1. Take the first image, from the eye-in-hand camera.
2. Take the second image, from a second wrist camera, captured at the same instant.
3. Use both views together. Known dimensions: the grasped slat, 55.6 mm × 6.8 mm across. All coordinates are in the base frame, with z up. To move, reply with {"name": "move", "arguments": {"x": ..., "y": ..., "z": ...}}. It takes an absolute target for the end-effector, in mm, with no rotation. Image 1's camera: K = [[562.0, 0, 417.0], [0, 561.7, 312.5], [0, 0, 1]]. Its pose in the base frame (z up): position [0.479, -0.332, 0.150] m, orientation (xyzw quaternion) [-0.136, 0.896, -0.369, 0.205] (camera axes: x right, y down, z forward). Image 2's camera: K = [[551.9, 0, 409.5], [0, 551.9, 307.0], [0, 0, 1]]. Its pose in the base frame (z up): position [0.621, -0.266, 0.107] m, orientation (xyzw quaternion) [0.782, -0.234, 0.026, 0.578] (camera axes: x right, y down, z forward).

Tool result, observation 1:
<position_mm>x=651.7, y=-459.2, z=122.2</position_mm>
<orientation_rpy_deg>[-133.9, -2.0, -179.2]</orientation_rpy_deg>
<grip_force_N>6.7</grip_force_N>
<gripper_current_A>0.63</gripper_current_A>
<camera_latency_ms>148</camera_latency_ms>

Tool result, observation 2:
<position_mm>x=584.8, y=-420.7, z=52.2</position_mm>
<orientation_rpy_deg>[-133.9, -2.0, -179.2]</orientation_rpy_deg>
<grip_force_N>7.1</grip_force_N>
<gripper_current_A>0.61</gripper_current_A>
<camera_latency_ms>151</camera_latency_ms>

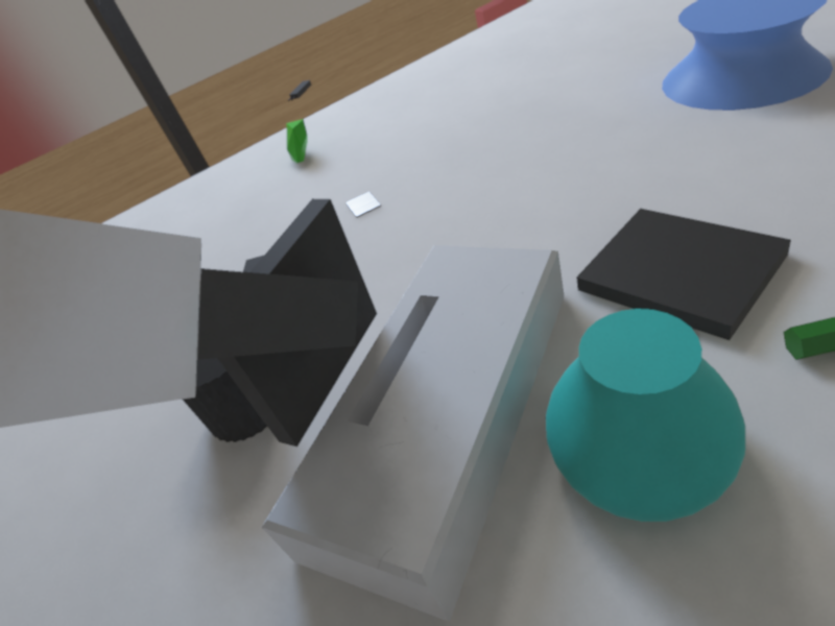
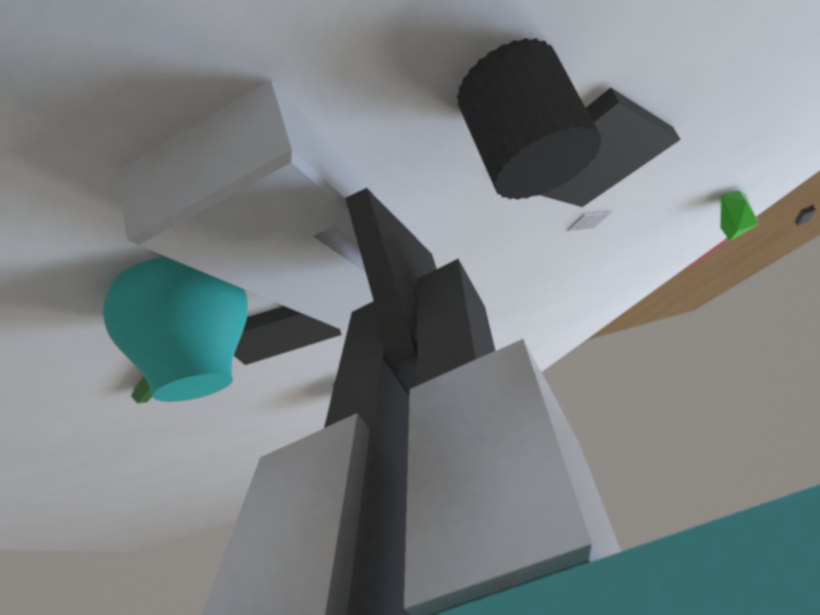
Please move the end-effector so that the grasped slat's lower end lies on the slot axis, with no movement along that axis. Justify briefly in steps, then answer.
Now at x=584.8, y=-420.7, z=52.2
Move by x=-17.4, y=-13.1, z=0.0
x: 584.8 - 17.4 = 567.4
y: -420.7 - 13.1 = -433.8
z: 52.2 + 0.0 = 52.2
So: {"name": "move", "arguments": {"x": 567.4, "y": -433.8, "z": 52.2}}
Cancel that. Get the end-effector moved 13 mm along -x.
{"name": "move", "arguments": {"x": 571.8, "y": -420.7, "z": 52.2}}
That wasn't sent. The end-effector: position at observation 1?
x=651.7, y=-459.2, z=122.2
